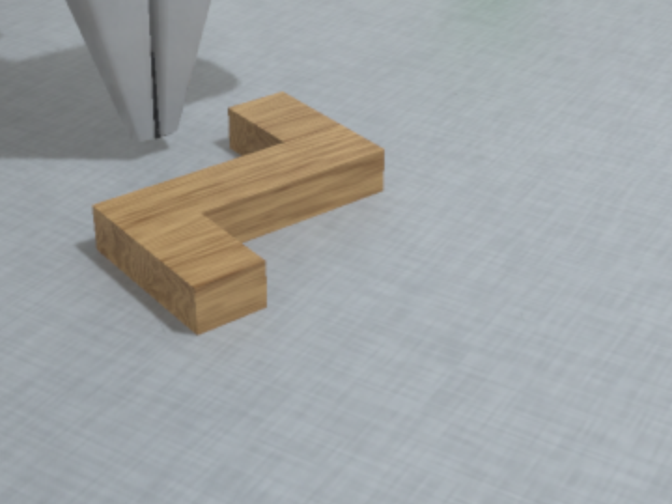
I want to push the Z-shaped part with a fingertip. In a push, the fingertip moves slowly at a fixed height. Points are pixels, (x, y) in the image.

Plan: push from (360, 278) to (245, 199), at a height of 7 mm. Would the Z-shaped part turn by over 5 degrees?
No
